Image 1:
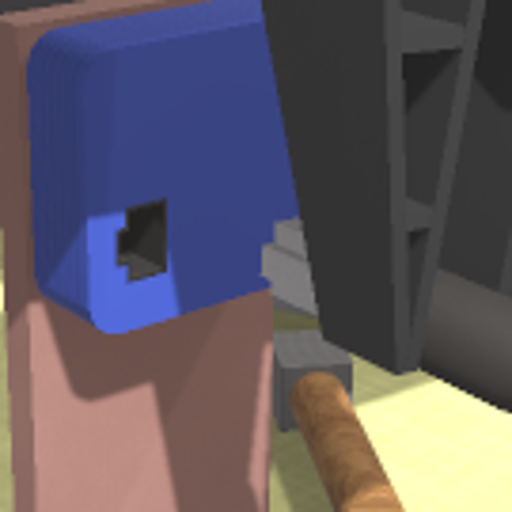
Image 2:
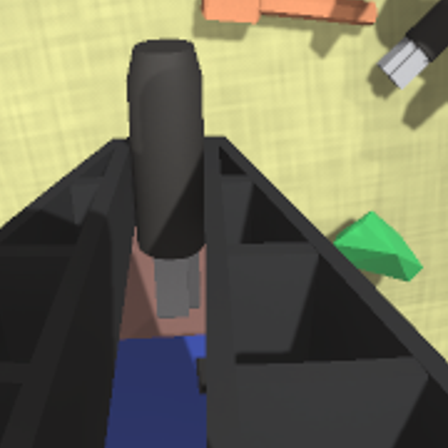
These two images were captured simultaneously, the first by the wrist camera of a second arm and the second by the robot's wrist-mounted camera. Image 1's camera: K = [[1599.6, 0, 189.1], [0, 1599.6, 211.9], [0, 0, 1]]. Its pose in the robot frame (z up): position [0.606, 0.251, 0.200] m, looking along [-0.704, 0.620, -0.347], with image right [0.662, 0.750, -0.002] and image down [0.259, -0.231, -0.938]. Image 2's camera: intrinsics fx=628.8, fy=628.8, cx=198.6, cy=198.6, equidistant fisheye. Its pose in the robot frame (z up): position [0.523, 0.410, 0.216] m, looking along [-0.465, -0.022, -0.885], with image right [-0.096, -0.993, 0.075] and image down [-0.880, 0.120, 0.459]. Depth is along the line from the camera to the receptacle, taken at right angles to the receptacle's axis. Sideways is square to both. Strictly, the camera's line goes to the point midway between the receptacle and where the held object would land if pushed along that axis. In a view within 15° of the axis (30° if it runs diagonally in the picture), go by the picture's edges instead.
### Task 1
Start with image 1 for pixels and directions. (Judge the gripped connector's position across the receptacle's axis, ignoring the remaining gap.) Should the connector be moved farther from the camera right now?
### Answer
No
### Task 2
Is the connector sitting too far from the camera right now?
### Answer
Yes
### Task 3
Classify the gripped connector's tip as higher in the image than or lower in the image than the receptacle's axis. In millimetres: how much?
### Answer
7.8 mm higher
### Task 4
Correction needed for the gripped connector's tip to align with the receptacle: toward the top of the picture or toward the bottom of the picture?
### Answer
Down
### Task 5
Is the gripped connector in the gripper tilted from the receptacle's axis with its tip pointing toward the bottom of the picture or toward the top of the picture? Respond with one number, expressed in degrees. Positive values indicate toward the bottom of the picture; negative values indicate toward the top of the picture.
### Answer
0
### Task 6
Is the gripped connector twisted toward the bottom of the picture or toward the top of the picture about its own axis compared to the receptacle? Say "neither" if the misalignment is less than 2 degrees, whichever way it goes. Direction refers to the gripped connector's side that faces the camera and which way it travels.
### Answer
Up
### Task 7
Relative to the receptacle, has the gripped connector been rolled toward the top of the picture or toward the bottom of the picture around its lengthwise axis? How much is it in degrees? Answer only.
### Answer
4 degrees up
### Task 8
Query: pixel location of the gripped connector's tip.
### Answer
(288, 254)
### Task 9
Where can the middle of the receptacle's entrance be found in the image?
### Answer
(146, 240)
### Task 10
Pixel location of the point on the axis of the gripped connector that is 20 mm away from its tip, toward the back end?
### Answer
(376, 294)
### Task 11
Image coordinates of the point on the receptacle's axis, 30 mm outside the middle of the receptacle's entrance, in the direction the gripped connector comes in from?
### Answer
(262, 298)
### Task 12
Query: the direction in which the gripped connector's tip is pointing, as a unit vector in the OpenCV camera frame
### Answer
[-0.60, -0.28, 0.75]
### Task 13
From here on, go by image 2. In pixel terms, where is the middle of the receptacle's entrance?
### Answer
(214, 374)
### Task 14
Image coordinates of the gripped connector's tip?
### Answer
(174, 301)
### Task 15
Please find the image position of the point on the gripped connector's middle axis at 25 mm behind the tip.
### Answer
(169, 198)
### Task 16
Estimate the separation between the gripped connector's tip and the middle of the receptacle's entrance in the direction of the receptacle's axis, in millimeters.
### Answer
25.5
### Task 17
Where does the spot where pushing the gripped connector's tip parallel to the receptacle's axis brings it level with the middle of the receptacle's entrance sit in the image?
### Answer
(178, 386)
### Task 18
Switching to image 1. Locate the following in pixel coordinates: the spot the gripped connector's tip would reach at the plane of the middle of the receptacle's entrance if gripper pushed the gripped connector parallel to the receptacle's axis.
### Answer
(189, 208)
